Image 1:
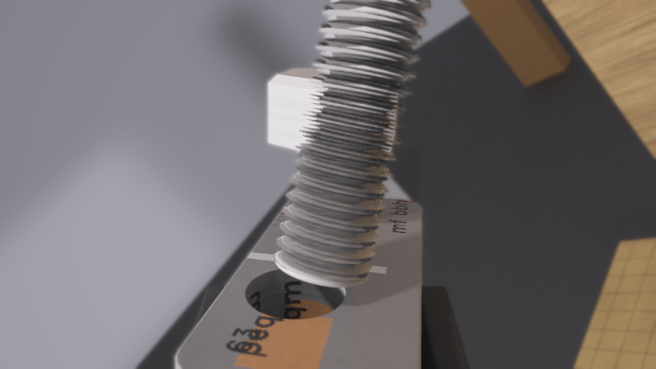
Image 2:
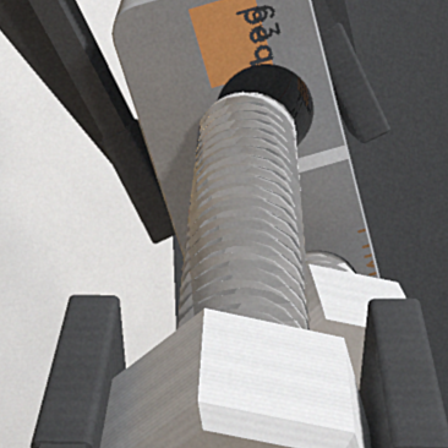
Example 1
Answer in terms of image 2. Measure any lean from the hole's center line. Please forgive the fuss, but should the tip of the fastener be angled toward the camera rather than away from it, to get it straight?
No

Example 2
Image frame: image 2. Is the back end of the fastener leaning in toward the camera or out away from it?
away

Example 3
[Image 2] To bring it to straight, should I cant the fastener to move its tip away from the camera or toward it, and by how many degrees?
Tip away from the camera, 11°

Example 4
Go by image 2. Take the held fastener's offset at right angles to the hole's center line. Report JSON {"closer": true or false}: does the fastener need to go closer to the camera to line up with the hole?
{"closer": true}

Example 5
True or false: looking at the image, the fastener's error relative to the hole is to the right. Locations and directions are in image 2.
False

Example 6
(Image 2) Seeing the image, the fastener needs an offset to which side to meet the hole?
The right

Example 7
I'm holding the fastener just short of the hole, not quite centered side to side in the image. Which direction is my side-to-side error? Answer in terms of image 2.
Leftward.

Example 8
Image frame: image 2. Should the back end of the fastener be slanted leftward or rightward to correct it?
It should be slanted rightward.

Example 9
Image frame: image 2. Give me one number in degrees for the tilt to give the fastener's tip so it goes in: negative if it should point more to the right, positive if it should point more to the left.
+8°

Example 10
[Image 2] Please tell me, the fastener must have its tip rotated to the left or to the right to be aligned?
To the left.
